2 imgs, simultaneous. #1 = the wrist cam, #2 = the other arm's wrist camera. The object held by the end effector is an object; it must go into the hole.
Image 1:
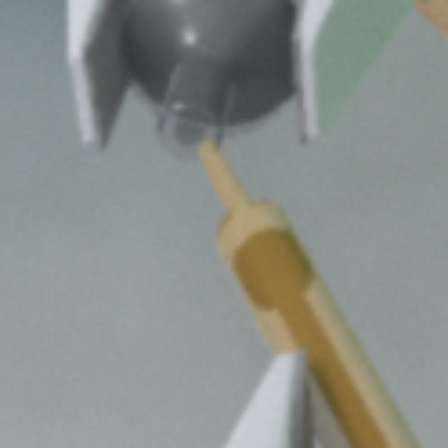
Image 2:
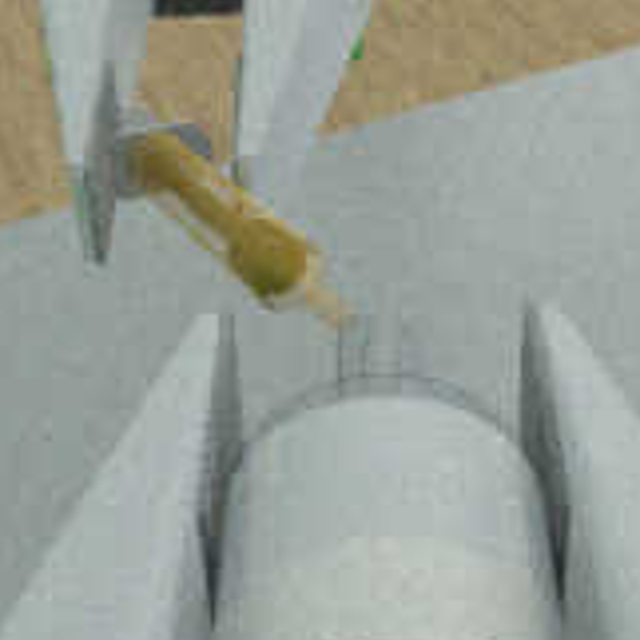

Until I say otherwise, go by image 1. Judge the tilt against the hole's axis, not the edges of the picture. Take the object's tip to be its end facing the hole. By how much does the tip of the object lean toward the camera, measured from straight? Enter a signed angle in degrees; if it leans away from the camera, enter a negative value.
2°
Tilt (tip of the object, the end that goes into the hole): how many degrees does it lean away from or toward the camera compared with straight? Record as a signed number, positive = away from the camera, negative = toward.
-2°
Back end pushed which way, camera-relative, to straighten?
Toward the camera.
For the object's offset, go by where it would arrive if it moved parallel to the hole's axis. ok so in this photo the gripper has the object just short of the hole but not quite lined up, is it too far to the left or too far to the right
too far to the right
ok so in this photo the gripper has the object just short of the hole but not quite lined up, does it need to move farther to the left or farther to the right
farther to the left
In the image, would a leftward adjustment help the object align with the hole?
Yes
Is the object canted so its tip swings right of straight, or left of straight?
Left
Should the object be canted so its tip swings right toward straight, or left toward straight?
Right
